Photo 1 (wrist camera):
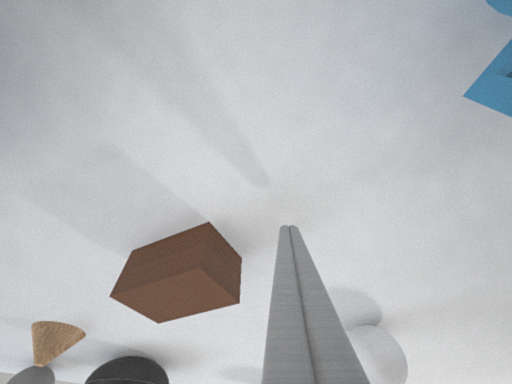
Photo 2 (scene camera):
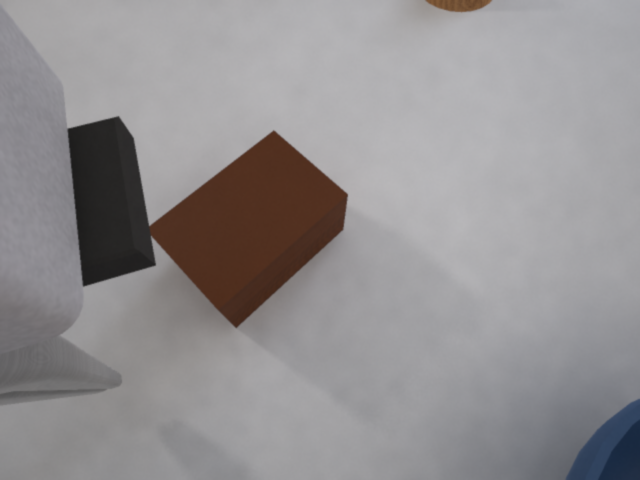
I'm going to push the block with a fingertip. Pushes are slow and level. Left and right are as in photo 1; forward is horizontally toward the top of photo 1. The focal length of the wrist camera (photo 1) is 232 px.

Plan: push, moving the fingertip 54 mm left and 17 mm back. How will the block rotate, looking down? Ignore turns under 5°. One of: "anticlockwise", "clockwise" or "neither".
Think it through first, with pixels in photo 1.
The push goes from (288, 227) to (201, 245).
In photo 1, it goes mostly left.
The center of mass is at (182, 275). Projected to the push's height, it's at (183, 270).
The push's line passes above the center of mass.
Pushing left, above the center of mass, turns it counterclockwise.
Answer: anticlockwise
